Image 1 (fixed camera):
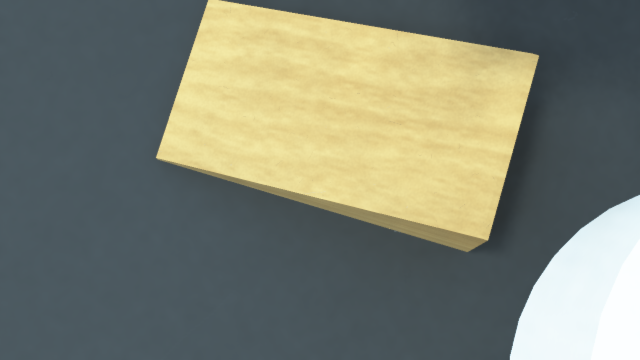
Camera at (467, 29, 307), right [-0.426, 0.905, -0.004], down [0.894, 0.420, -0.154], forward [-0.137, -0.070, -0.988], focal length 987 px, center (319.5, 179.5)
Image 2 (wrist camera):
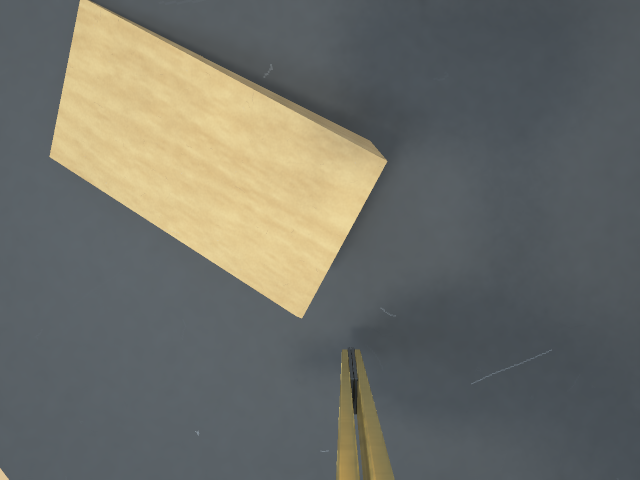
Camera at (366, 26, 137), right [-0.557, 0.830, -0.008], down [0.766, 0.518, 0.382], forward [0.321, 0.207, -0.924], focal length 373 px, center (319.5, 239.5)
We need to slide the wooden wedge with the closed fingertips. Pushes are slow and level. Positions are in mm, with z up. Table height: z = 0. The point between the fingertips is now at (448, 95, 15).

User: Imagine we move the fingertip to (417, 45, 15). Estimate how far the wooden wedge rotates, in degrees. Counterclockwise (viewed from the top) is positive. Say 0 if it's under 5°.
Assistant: 0
